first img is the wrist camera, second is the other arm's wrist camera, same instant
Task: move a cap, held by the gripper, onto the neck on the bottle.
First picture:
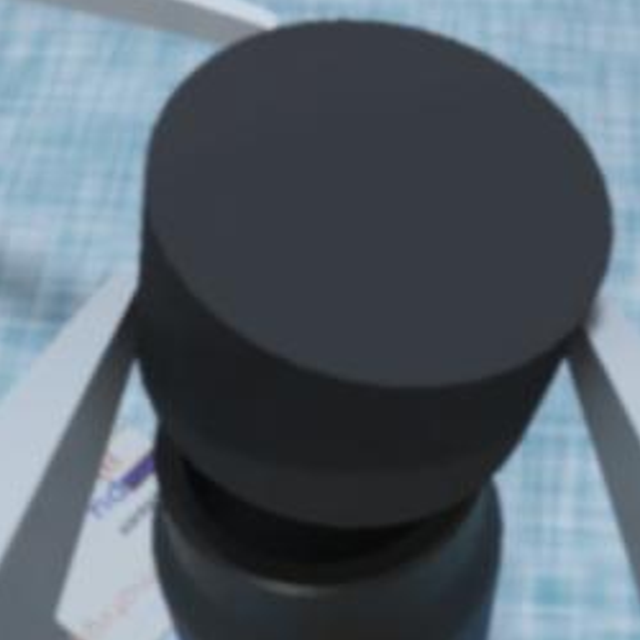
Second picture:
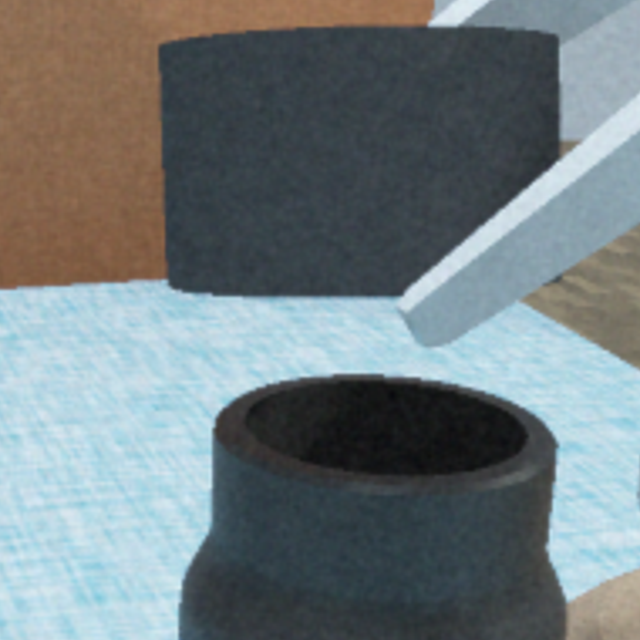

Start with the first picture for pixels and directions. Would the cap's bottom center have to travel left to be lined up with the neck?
Yes
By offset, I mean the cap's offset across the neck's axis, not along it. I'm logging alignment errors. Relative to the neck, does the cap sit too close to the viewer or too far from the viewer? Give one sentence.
It sits too far from the viewer.
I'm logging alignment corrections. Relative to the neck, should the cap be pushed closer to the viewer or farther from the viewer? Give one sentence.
It should be pushed closer to the viewer.
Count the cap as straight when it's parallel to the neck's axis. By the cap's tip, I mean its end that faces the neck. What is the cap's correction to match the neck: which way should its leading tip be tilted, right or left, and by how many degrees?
Right, 10 degrees
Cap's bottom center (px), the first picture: (340, 343)
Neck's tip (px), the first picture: (319, 438)
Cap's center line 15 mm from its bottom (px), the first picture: (362, 262)
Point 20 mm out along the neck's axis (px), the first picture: (311, 345)
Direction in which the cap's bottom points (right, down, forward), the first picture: [-0.16, 0.57, 0.80]
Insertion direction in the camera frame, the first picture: [0.02, 0.59, 0.81]
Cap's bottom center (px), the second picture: (365, 280)
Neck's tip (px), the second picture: (386, 424)
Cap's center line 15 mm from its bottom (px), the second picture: (362, 151)
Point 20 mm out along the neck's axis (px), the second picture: (396, 260)
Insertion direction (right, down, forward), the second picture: [-0.03, 0.93, 0.38]
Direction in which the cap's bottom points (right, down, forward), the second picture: [0.03, 0.98, 0.21]
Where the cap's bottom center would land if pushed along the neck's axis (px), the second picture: (357, 418)
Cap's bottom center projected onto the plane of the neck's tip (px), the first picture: (344, 422)
